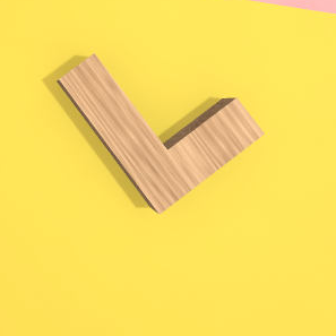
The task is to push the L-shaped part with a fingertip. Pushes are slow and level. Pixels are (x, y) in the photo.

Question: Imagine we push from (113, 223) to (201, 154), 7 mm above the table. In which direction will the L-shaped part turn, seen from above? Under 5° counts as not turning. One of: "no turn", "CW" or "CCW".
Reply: CCW

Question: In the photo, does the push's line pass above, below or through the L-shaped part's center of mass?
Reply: Below it

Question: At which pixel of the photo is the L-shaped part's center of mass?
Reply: (152, 134)

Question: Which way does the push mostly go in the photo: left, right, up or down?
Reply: right
